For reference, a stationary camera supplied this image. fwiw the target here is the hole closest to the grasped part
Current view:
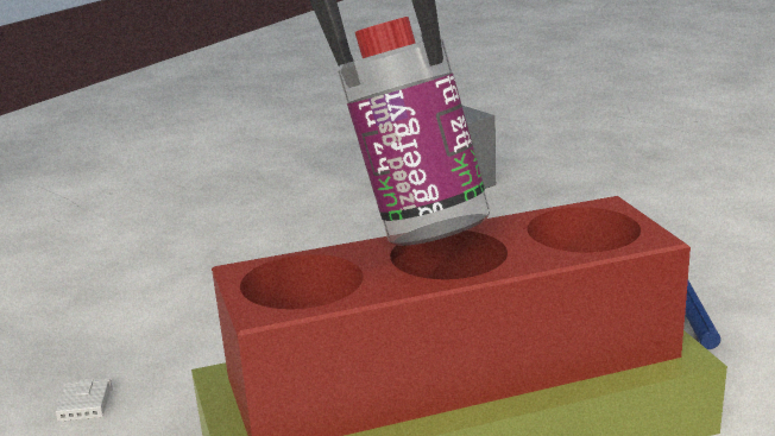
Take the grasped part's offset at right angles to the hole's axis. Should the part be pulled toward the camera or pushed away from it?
pushed
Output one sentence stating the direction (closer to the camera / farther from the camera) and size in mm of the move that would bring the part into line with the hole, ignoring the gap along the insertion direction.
Move it 4 mm farther from the camera.
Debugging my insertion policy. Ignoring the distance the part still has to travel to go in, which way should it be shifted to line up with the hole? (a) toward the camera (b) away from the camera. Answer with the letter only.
b
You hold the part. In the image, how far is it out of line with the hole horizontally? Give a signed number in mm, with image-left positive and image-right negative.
+4 mm
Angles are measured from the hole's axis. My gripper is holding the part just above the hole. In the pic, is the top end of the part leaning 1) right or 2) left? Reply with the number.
2
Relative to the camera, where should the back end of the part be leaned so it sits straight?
Toward the camera
